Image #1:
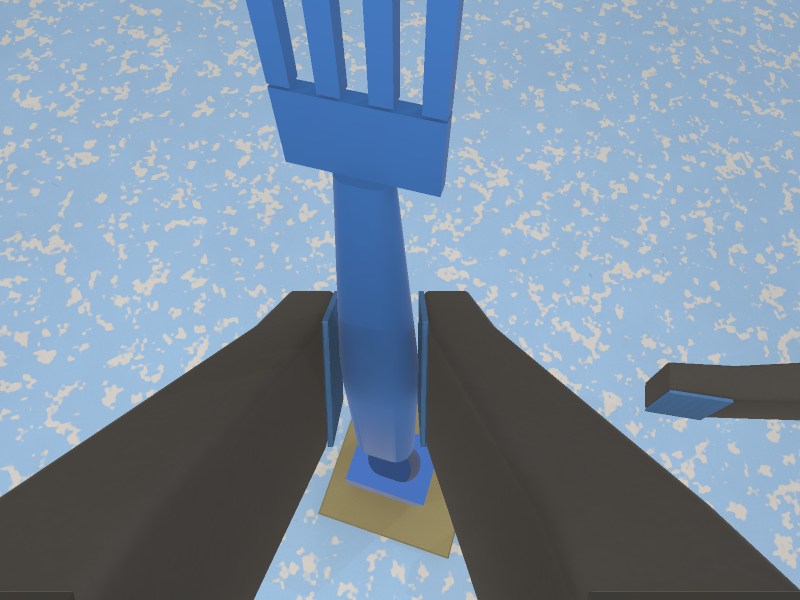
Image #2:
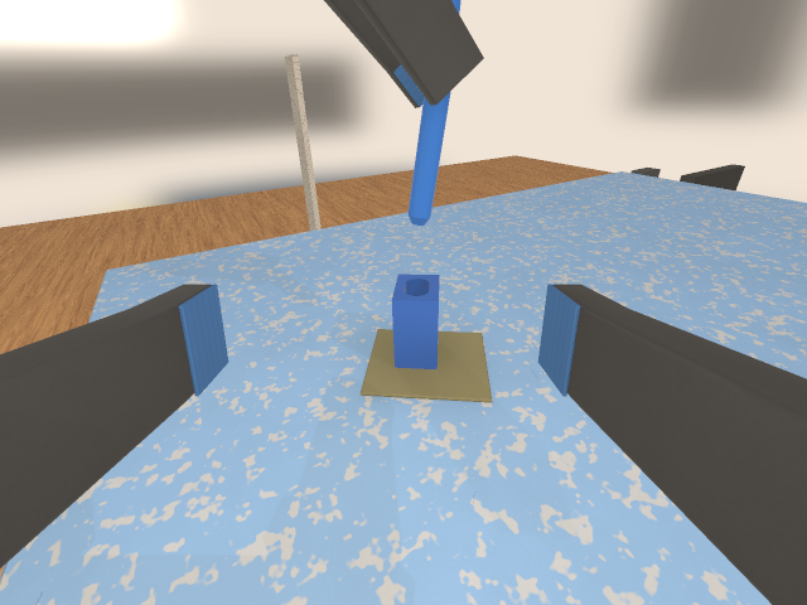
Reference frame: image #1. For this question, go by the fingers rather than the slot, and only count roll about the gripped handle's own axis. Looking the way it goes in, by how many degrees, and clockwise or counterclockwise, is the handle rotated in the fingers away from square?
It's rotated 17.2° clockwise away from square.

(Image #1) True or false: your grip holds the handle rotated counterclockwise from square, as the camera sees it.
False

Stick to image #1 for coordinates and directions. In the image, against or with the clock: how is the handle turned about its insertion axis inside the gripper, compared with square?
with the clock

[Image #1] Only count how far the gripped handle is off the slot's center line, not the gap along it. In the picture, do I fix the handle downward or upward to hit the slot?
Fix it downward in the picture.

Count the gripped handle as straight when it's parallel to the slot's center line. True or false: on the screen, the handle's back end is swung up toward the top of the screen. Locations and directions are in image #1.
True

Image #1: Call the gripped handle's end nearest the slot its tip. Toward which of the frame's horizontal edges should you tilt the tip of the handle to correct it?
Toward the top edge

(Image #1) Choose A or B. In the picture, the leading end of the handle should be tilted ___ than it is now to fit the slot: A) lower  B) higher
B

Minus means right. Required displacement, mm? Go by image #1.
-5 mm

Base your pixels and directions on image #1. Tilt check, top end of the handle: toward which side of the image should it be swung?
Right

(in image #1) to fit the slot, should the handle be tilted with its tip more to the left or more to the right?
left
